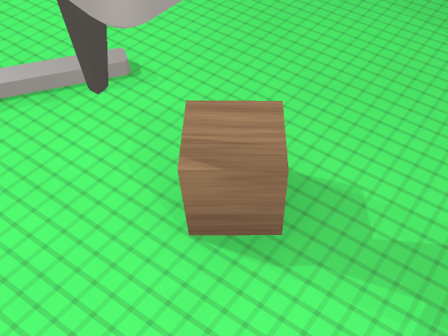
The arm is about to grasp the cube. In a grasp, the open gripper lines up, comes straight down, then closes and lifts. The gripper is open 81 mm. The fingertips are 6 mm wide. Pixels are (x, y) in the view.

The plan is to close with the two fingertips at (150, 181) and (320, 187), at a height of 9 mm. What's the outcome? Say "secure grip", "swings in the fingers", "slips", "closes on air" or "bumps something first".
secure grip
